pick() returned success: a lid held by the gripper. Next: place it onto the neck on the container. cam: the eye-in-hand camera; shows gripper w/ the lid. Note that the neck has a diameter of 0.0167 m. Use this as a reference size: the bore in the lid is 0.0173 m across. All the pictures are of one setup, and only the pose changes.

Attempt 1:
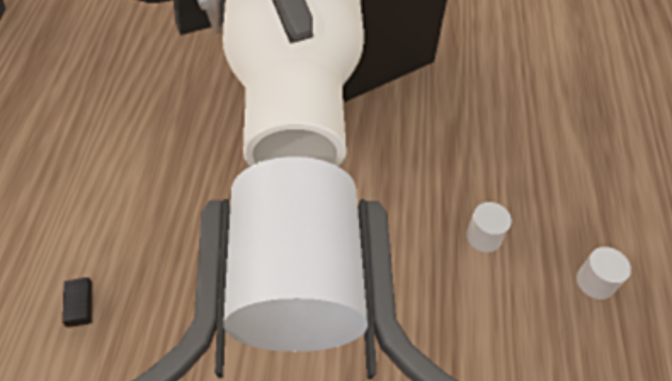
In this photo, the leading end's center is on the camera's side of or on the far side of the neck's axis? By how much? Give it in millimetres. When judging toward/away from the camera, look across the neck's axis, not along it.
3.8 mm to the far side
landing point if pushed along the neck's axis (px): (293, 168)
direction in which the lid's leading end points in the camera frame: [0.00, -0.78, 0.62]

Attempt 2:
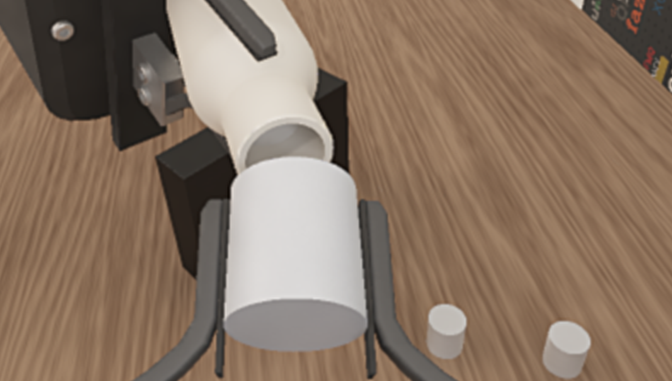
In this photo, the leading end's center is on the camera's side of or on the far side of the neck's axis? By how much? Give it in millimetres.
3.1 mm to the far side
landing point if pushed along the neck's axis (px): (285, 172)
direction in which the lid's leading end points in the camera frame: [0.00, -0.78, 0.62]

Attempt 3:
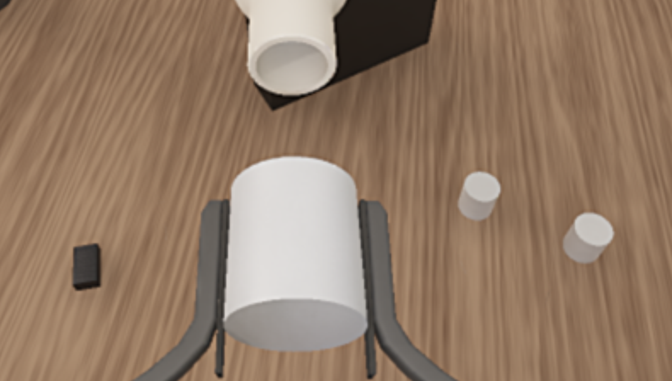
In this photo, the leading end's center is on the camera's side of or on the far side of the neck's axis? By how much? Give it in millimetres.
0.0 mm
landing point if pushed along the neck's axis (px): (291, 67)
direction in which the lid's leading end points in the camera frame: [0.00, -0.78, 0.62]

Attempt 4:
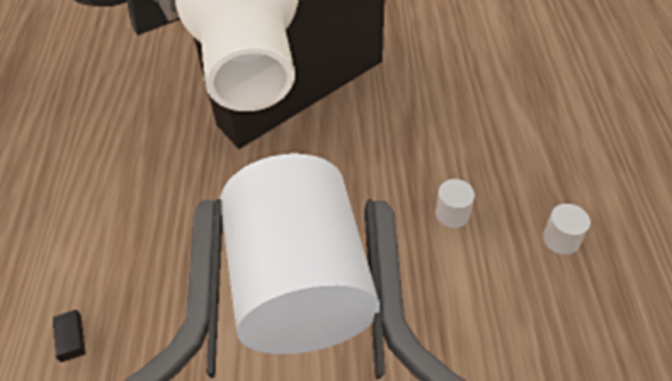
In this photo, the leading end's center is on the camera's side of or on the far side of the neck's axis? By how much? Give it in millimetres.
1.8 mm to the far side
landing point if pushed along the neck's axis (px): (263, 85)
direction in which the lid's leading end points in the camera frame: [-0.16, -0.73, 0.67]

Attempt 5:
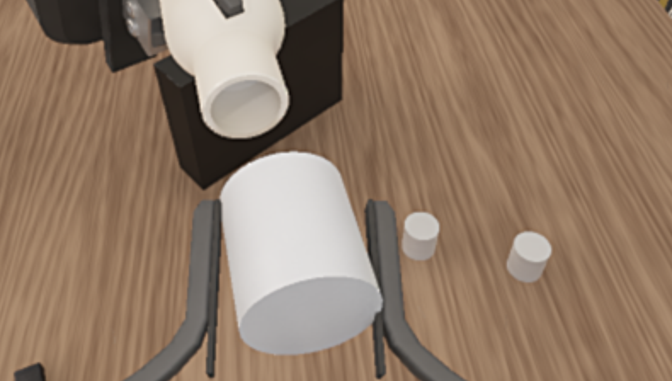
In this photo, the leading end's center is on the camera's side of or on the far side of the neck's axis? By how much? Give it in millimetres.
1.6 mm to the camera's side
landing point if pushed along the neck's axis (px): (254, 99)
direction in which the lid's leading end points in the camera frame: [-0.18, -0.68, 0.71]

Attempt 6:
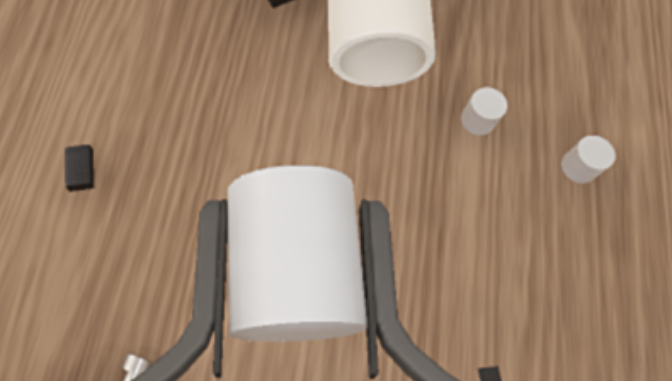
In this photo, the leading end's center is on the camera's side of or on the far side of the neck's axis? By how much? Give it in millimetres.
9.3 mm to the far side
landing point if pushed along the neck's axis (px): (290, 92)
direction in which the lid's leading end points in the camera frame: [-0.05, -0.90, 0.43]

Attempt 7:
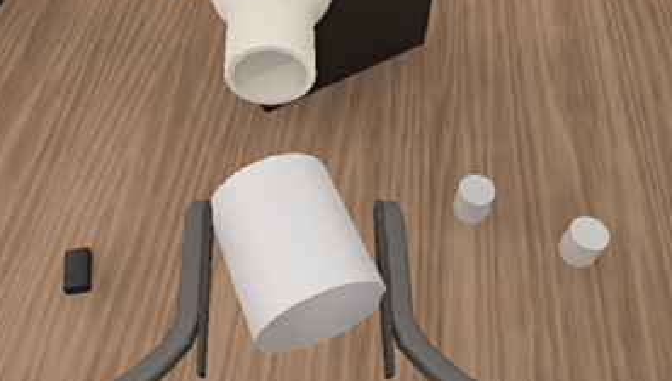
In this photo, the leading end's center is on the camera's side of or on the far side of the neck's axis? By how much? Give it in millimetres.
1.7 mm to the far side
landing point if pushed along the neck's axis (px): (269, 82)
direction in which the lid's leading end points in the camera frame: [-0.35, -0.74, 0.58]

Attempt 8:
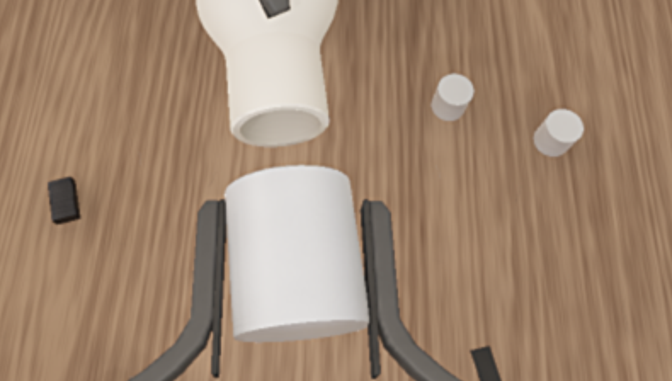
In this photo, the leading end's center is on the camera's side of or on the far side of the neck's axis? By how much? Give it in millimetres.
0.0 mm
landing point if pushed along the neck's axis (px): (281, 127)
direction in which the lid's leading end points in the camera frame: [-0.09, -0.90, 0.43]
